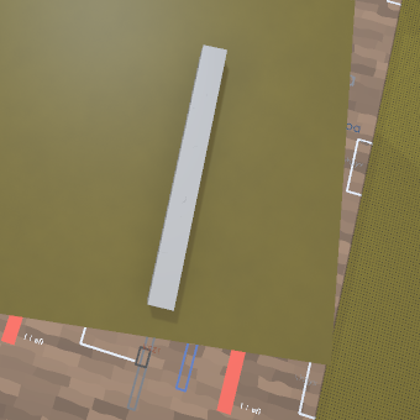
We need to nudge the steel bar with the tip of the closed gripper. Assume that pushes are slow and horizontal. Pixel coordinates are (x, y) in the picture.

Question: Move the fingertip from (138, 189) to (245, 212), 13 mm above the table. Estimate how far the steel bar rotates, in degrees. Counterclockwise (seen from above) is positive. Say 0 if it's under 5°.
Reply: 34
